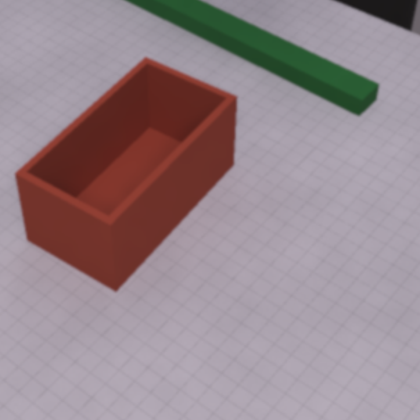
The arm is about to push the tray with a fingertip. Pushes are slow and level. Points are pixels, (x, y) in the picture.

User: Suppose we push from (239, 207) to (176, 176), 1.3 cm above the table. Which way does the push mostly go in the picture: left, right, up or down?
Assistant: left

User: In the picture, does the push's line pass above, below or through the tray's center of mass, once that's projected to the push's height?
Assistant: Above it

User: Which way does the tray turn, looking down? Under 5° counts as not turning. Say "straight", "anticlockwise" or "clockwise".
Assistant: anticlockwise
